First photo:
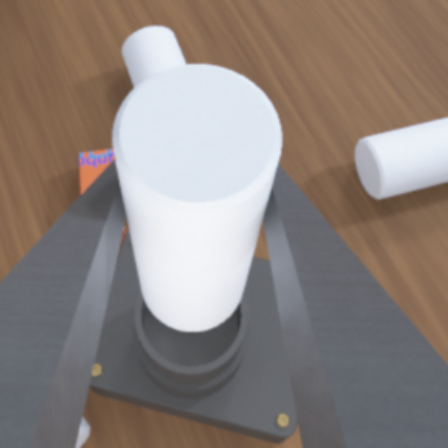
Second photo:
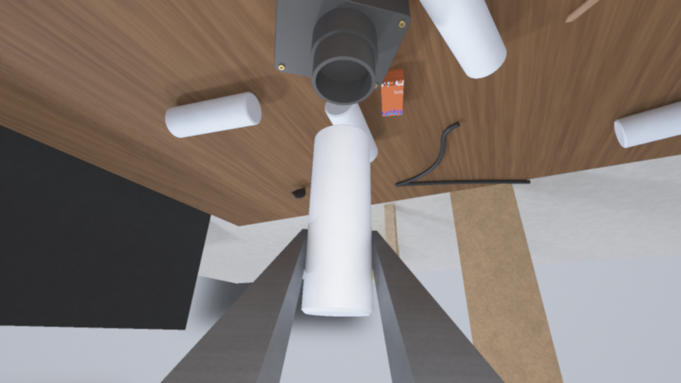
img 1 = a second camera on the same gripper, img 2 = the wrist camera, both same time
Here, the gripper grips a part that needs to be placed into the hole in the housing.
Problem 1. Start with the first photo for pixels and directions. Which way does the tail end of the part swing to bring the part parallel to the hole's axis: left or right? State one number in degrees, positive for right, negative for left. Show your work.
Leading end at (192, 278)
50 mm back along its center line: (194, 212)
If it were straight, that would be at (193, 210)
The difference has a component of 0.9 px right
At about 4.47 px/mm, that's 0.9 / 4.47 = 0.2 mm
Its tail end leans asin(0.2 / 50) = 0° that way
So: 0

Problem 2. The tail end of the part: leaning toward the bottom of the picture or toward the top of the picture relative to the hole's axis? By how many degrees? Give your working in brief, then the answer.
Leading end at (192, 278)
50 mm back along its center line: (194, 212)
If it were straight, that would be at (193, 210)
The difference has a component of 2.1 px toward the bottom of the picture
At about 4.22 px/mm, that's 2.1 / 4.22 = 0.5 mm
Its tail end leans asin(0.5 / 50) = 1° that way, so its leading end points toward the top of the picture
So: down, 1°

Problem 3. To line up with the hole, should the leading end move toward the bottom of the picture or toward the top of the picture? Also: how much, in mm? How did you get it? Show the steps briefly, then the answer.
Leading end at (192, 278), hole at (191, 312)
Gap along the axis ≈ 43.5 mm
Pushed straight in, it lands at (191, 317)
Its miss has a component of 4.4 px toward the bottom of the picture
Scale that way ≈ 3.0 px/mm
Offset = 4.4 / 3.0 = 1.5 mm
So: up, 1.5 mm
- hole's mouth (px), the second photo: (343, 83)
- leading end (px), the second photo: (342, 140)
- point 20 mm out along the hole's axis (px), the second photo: (343, 108)
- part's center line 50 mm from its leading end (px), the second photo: (339, 227)
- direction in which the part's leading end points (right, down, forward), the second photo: [0.02, -0.90, 0.44]
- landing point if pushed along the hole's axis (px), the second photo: (343, 81)
